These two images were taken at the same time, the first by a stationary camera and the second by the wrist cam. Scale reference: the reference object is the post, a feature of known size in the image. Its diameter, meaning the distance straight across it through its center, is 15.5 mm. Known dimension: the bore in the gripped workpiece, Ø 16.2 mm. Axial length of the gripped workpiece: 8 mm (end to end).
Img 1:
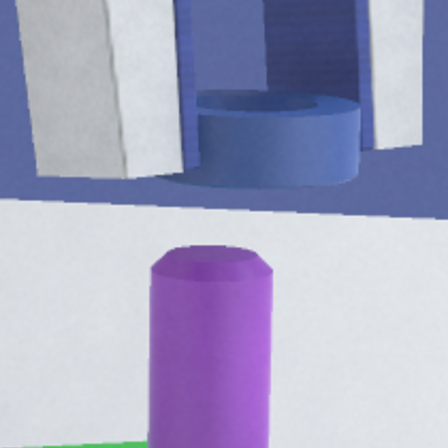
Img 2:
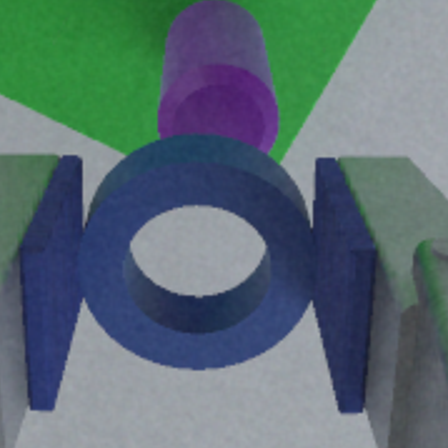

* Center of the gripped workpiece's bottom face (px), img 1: (249, 171)
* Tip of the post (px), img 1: (212, 253)
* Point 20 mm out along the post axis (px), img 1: (215, 94)
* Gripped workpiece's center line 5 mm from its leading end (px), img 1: (250, 130)
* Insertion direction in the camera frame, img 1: [-0.02, 0.98, 0.20]
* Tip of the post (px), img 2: (218, 128)
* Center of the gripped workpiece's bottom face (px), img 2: (198, 236)
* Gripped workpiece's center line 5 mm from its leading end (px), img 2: (197, 257)
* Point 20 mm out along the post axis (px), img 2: (221, 196)
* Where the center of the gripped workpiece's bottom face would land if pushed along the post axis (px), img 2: (198, 194)
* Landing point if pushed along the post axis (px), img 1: (246, 267)

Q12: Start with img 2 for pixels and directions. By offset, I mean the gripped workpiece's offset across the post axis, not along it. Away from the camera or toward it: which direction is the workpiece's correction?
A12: Toward the camera.

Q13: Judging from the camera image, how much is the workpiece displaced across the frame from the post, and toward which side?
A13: 2.7 mm toward the left

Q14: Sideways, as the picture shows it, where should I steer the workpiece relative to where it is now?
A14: Further right

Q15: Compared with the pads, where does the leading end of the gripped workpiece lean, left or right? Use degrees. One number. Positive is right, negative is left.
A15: 0
